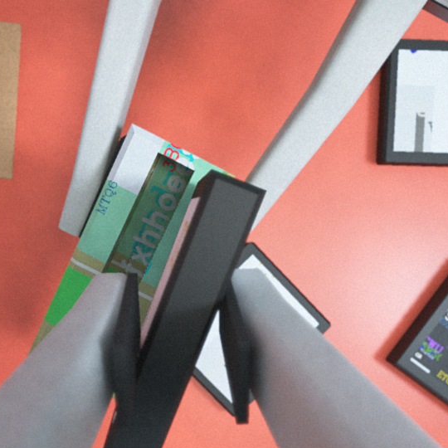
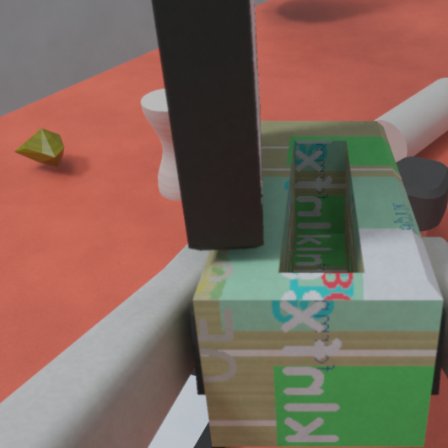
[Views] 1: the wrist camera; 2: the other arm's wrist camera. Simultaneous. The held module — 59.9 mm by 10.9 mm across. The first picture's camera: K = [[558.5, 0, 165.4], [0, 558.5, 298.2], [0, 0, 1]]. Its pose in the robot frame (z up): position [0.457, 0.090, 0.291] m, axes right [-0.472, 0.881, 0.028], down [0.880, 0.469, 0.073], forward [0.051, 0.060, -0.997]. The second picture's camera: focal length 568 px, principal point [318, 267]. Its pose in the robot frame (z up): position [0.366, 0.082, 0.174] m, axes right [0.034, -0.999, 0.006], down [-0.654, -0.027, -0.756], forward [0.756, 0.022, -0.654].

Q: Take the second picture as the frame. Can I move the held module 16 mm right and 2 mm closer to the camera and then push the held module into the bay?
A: No. Swing the held module's back end 5° farther from the camera, pivoting on its leading end. Twist it 5° clockwise, as seen from its back end. Then make that move, and push it straight in.

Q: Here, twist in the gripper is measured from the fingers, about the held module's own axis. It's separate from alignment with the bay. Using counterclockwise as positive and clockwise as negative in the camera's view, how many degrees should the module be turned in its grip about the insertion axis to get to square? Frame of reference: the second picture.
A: +23°

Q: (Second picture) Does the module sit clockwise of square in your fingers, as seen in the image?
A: Yes
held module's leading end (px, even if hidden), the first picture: [178, 280]
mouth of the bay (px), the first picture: [133, 251]
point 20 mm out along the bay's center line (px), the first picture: [125, 262]
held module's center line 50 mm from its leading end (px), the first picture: [179, 310]
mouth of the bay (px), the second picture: [320, 190]
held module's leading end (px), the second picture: [233, 167]
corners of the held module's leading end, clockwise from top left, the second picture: [219, 115], [254, 114], [254, 248], [200, 250]
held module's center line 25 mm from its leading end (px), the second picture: [220, 27]
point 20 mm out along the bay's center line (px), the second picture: [320, 83]
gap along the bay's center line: 4 mm
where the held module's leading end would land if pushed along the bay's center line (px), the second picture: [234, 188]
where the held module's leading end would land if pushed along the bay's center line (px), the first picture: [178, 277]
